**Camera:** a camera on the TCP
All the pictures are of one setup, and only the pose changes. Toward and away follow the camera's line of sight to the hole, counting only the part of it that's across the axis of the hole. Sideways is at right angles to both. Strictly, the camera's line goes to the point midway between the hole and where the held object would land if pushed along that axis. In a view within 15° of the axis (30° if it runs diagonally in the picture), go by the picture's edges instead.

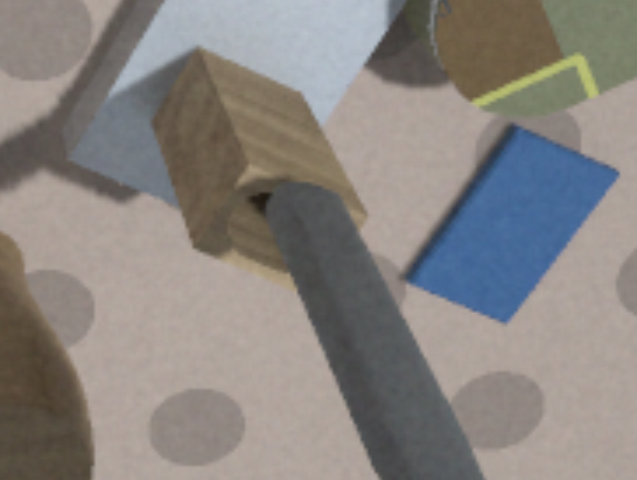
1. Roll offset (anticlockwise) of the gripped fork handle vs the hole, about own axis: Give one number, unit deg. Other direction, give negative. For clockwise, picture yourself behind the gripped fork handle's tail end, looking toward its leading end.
25
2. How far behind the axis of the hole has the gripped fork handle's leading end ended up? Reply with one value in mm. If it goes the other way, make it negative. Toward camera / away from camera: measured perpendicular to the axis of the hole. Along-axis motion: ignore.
-6
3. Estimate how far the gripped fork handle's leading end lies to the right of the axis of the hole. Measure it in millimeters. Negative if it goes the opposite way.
4
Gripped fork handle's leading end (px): (297, 194)

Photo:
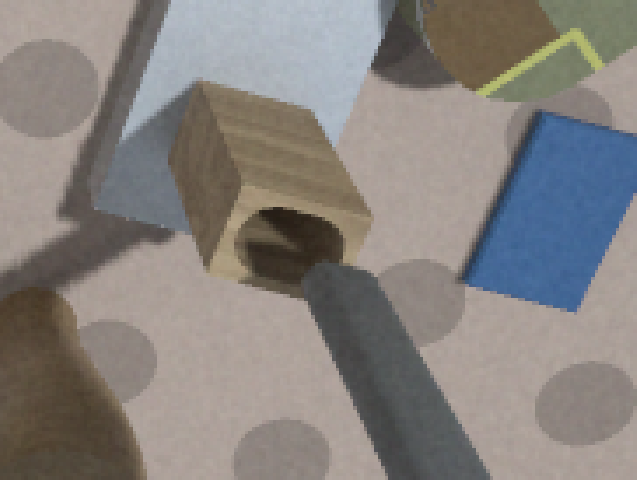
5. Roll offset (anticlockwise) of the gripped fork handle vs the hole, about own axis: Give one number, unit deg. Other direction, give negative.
9
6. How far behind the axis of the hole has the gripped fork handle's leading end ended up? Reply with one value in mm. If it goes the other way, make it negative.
5
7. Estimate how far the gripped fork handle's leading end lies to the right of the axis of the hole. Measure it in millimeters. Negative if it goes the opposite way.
4
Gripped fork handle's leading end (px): (333, 275)

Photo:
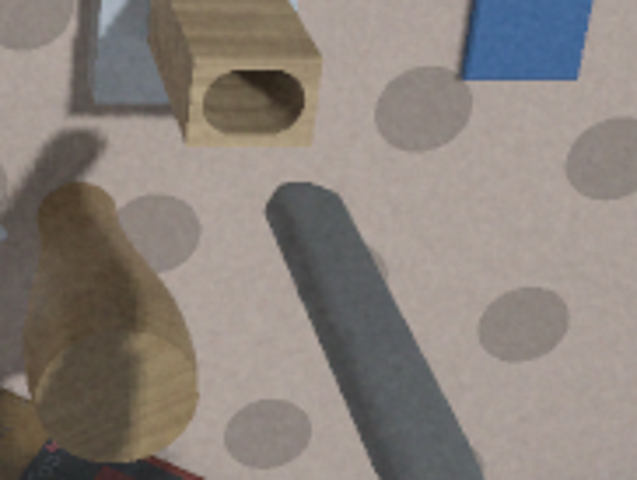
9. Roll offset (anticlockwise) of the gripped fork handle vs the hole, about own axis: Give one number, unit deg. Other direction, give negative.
0
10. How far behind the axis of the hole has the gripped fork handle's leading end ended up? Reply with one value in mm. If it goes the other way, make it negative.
0
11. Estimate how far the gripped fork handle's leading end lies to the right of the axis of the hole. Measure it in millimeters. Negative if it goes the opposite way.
0
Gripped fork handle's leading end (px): (297, 194)

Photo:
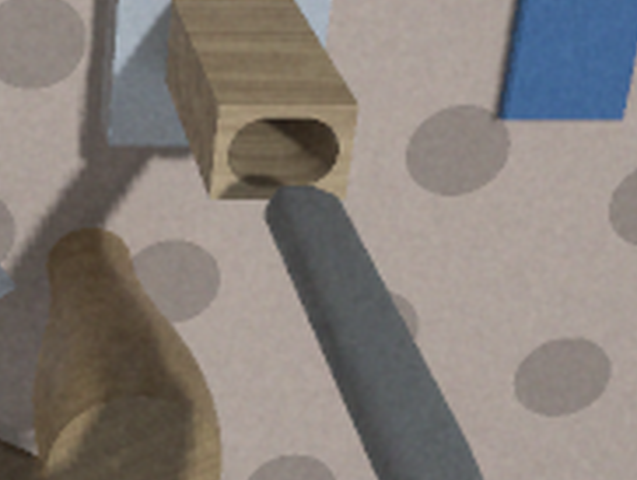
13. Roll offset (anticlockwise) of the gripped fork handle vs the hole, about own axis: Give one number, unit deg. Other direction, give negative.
0
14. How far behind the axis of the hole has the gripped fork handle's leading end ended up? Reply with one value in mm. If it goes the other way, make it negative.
2
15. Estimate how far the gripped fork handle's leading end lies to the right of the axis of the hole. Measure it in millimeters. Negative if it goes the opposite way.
-1
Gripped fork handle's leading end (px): (296, 197)

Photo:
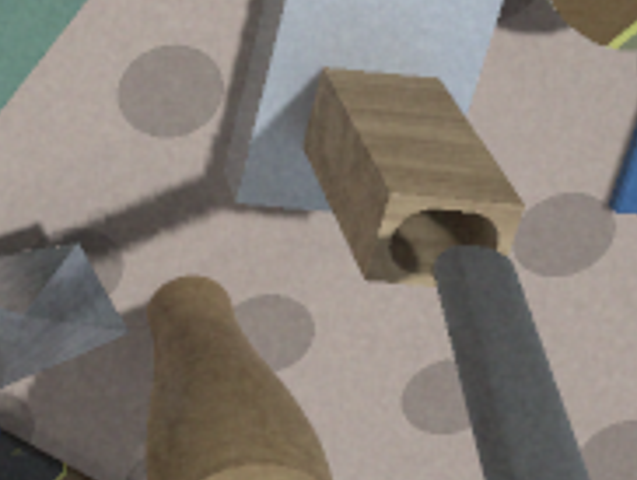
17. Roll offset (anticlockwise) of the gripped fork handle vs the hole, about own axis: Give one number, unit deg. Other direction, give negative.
6
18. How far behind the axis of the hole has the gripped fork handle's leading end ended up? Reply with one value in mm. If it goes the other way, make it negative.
-2
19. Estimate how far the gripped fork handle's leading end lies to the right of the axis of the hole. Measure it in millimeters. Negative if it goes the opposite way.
2
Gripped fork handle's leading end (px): (470, 257)

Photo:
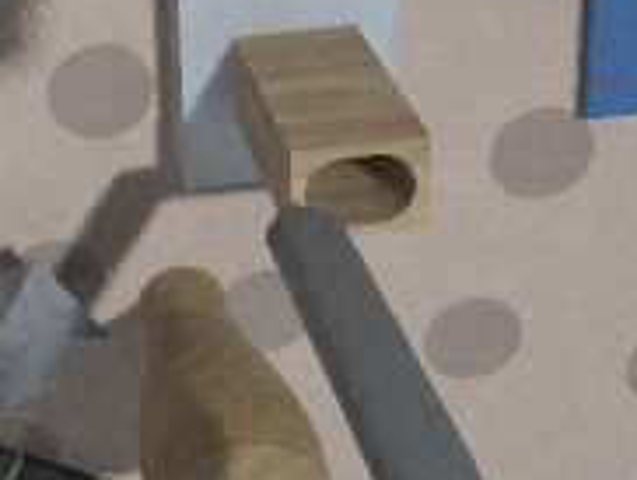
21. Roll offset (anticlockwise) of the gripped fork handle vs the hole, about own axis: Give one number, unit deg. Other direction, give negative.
0
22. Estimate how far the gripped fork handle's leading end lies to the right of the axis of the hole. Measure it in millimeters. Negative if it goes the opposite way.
-9
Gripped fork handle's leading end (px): (297, 219)

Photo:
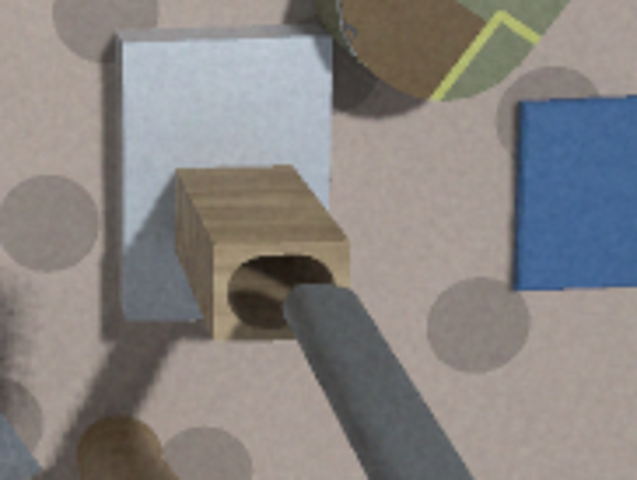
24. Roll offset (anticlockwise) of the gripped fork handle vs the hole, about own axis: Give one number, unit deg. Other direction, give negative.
-3
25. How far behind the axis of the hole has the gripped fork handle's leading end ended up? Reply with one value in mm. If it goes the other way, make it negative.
0
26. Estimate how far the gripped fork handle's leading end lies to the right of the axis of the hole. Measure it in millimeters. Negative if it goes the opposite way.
4
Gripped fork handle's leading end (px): (314, 295)

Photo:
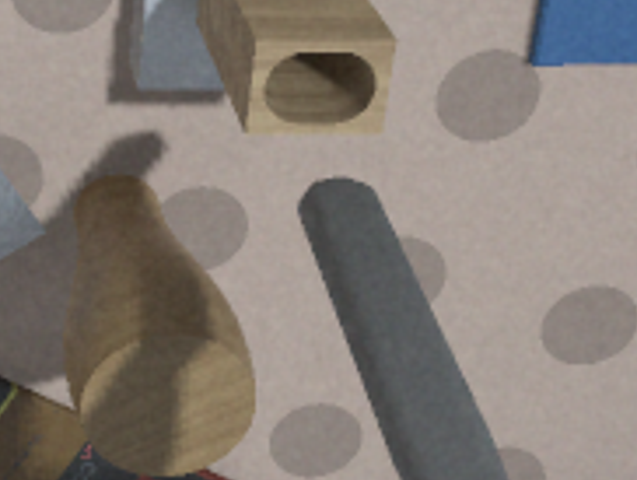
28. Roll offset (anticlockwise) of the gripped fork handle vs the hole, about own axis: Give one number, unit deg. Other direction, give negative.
13
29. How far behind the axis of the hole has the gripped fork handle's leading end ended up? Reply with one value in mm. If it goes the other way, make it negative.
8
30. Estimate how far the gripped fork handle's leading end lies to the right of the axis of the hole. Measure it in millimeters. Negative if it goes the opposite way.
-5
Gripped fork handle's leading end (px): (331, 190)
